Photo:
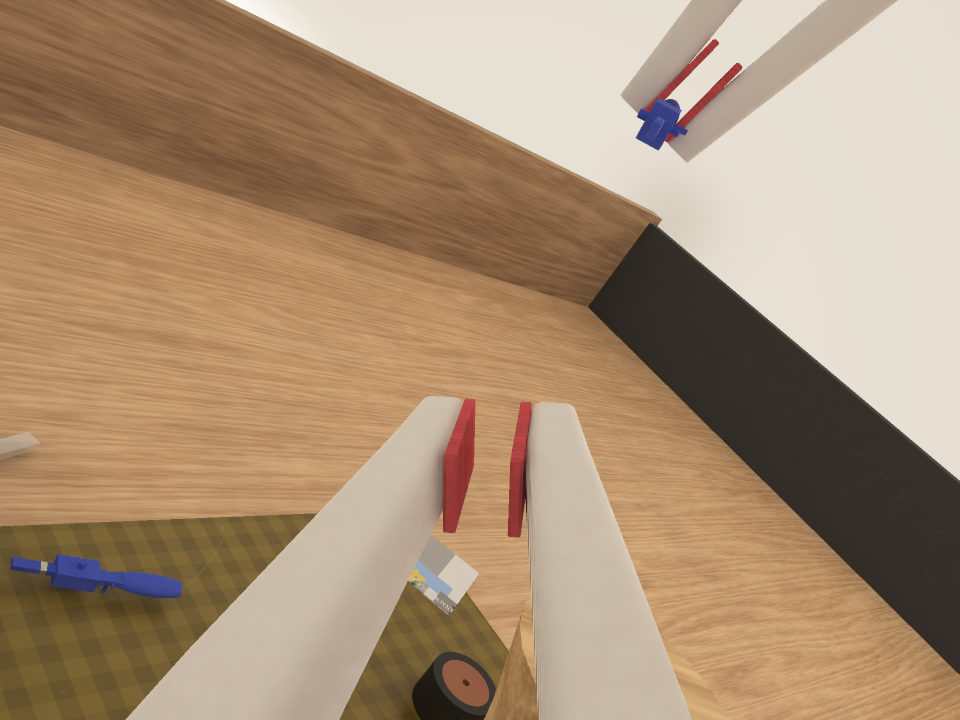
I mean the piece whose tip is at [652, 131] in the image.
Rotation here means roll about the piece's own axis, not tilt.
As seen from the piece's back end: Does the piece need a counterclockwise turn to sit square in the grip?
yes

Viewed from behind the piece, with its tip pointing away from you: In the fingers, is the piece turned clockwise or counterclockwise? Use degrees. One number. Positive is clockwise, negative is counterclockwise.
16

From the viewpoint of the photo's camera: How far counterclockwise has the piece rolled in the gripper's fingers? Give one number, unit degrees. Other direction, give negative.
16

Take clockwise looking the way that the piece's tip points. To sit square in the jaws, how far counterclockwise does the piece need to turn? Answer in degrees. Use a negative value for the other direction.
16
